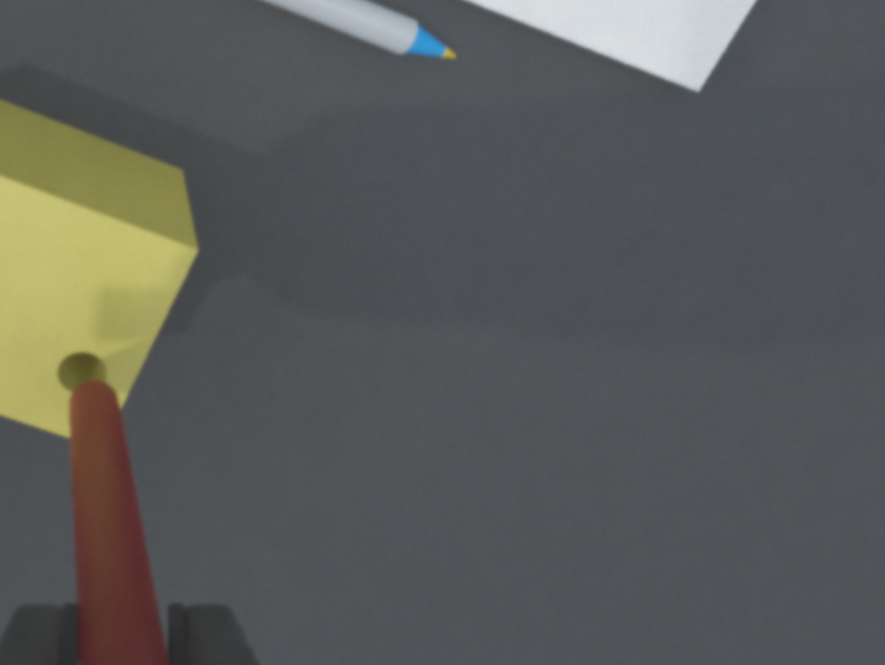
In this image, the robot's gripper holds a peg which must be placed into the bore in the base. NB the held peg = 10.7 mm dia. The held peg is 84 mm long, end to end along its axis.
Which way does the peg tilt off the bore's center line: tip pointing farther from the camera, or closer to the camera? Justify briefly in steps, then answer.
If it were straight, the peg would be seen about 39° from end-on
It's seen about 26° from end-on
Its back end leans 39 - 26 = 13° closer to the camera, so its tip points farther from the camera
So: farther
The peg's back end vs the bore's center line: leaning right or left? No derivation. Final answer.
right
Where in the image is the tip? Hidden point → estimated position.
(93, 404)
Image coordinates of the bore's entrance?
(82, 373)
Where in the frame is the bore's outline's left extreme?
(57, 371)
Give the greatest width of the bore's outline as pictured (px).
50
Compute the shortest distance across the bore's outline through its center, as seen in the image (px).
42
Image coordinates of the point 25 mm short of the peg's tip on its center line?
(101, 471)
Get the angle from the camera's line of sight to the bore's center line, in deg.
37
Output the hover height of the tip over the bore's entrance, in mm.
9.9
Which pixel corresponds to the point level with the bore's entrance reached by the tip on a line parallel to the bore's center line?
(95, 374)
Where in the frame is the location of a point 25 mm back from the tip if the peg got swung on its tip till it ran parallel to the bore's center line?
(87, 500)
